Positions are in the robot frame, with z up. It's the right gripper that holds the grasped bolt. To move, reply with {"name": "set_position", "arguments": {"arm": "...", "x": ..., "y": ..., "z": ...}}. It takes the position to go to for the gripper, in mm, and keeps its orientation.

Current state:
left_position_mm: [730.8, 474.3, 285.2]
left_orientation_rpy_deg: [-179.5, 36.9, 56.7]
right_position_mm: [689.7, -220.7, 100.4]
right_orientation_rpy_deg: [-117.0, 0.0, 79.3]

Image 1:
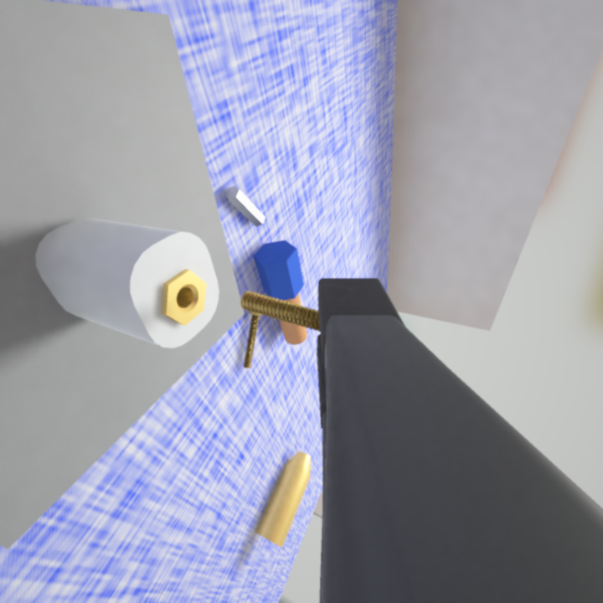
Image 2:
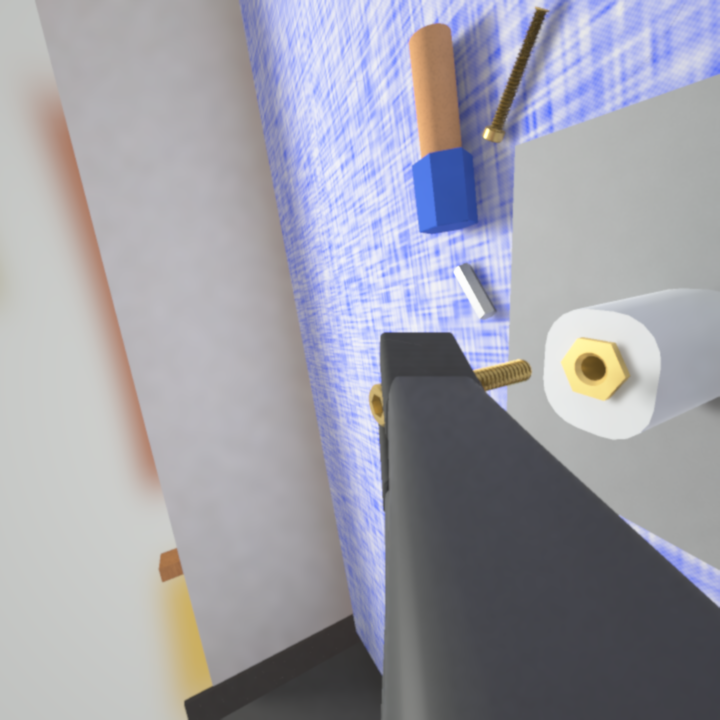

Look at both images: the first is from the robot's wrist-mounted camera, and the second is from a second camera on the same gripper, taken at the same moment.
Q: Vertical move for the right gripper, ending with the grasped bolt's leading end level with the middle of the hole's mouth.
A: {"name": "set_position", "arguments": {"arm": "right", "x": 689.7, "y": -220.7, "z": 84.0}}
